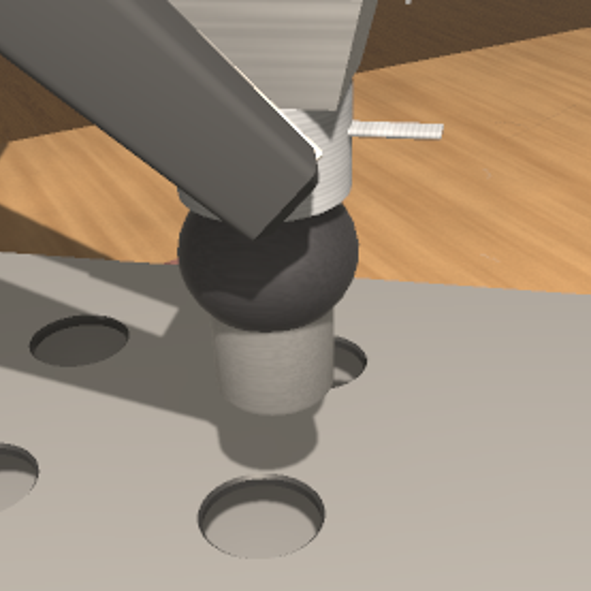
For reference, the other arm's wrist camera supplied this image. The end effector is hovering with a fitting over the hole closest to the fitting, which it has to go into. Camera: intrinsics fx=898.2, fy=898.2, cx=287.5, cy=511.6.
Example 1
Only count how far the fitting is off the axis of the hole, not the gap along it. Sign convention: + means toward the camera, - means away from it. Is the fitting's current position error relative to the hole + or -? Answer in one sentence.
The error is -.
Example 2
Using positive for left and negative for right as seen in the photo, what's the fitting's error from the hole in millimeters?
-2.8 mm
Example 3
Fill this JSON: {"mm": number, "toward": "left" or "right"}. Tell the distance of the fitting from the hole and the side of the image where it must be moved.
{"mm": 2.8, "toward": "left"}
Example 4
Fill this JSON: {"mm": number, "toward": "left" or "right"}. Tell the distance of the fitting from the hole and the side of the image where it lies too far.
{"mm": 2.8, "toward": "right"}
